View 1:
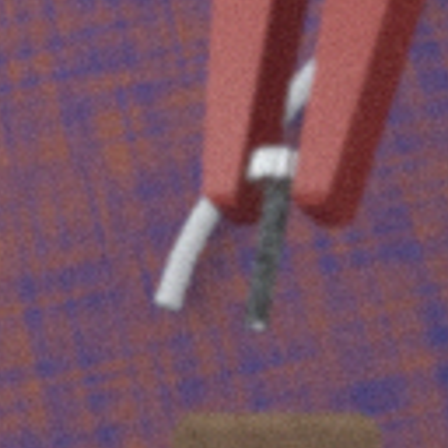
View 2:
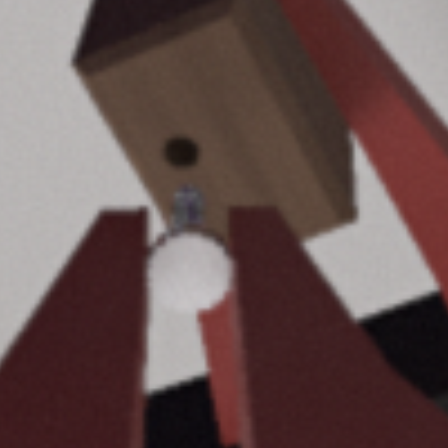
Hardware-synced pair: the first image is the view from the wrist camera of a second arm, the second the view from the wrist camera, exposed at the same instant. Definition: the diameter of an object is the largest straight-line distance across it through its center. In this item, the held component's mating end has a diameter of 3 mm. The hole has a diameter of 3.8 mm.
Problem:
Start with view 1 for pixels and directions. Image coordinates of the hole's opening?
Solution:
(244, 412)
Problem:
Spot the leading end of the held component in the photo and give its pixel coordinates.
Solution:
(254, 329)
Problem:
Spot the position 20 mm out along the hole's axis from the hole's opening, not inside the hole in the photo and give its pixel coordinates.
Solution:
(244, 221)
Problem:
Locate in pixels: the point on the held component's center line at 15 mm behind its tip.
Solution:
(279, 196)
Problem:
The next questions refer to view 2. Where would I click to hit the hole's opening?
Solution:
(181, 152)
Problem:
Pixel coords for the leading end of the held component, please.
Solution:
(188, 199)
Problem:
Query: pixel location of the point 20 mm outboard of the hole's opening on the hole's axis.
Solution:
(164, 265)
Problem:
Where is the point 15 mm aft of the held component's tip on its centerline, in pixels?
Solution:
(189, 256)
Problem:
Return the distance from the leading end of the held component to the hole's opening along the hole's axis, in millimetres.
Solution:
8.5 mm
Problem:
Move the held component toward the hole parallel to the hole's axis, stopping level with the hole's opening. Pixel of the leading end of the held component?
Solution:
(194, 154)
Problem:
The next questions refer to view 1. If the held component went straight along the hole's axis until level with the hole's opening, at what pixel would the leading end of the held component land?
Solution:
(254, 412)
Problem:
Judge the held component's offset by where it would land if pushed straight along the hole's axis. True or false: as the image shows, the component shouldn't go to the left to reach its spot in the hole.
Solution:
False
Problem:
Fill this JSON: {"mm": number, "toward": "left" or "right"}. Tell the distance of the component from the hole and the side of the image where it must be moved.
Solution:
{"mm": 1.1, "toward": "left"}
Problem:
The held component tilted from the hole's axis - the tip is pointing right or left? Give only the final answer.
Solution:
Left
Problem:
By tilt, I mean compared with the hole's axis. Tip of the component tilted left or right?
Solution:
Left
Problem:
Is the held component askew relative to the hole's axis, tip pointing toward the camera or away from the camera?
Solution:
Toward
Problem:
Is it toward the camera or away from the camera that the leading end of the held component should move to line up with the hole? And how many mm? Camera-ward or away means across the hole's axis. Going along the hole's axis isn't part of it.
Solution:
Away, 0.8 mm
